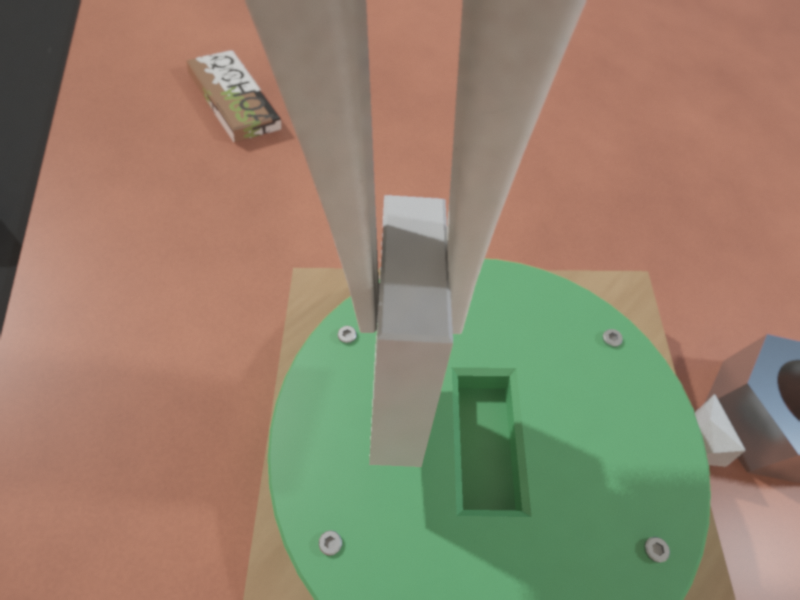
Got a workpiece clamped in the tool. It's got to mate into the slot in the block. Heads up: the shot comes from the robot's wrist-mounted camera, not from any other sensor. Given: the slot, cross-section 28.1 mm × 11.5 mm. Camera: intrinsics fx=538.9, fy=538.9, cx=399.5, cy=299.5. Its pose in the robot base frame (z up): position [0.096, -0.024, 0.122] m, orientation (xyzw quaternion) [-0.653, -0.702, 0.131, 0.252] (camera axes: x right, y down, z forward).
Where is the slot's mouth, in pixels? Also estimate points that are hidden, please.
(488, 436)

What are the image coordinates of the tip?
(396, 400)

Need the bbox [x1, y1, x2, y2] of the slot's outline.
[458, 373, 523, 509]

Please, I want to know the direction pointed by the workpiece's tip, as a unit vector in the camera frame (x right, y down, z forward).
[-0.07, 0.62, 0.78]

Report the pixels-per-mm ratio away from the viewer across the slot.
4.7

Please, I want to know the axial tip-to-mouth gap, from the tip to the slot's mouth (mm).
12.7

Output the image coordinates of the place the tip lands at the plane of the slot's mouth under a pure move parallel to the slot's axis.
(397, 423)

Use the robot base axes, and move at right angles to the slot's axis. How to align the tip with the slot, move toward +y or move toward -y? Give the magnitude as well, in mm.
18.3 mm +y

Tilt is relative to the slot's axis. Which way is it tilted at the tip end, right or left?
left

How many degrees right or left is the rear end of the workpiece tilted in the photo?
3° right.

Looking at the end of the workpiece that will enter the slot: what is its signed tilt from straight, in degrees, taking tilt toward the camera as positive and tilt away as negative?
8°

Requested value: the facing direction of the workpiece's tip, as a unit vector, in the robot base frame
[0.13, 0.12, -0.99]
